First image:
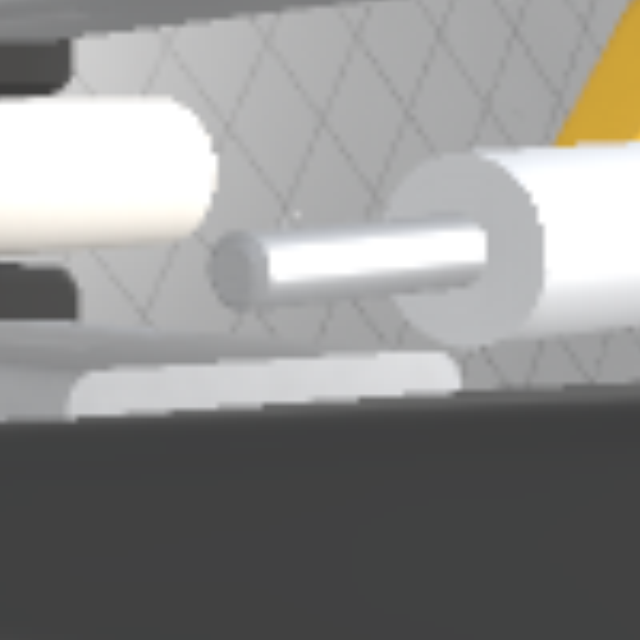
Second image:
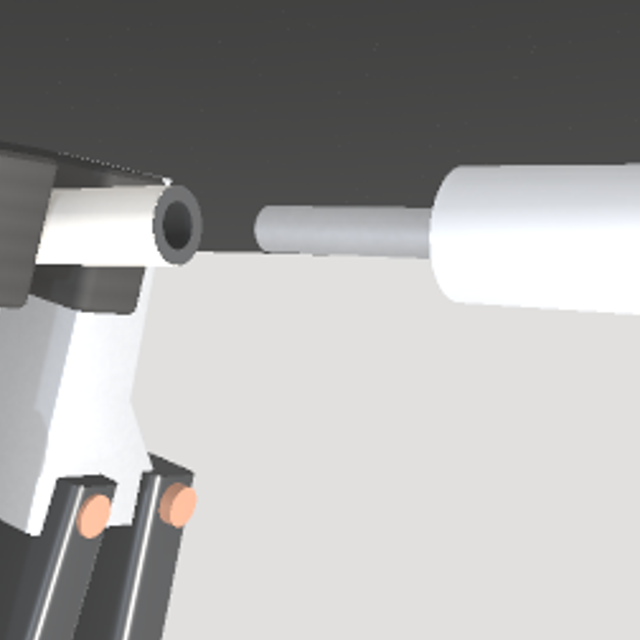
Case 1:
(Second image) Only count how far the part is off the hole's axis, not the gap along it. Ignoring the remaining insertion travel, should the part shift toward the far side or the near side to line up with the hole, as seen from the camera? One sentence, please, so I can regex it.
It should shift toward the near side.
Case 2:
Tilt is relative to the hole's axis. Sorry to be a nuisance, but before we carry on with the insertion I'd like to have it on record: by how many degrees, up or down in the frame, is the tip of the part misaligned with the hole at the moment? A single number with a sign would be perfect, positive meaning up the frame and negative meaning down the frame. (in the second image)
+2°
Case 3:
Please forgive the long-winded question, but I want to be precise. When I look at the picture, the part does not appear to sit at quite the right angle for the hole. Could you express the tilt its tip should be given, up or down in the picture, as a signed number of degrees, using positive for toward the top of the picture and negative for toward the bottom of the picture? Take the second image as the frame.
-2°
